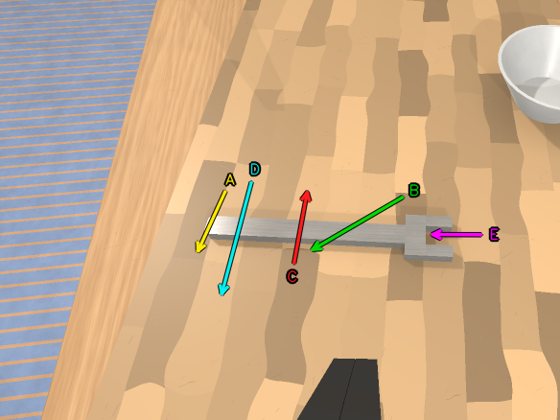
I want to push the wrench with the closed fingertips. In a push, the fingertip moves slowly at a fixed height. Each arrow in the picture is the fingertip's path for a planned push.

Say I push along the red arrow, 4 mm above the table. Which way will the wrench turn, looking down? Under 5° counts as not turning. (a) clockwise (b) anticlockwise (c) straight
a
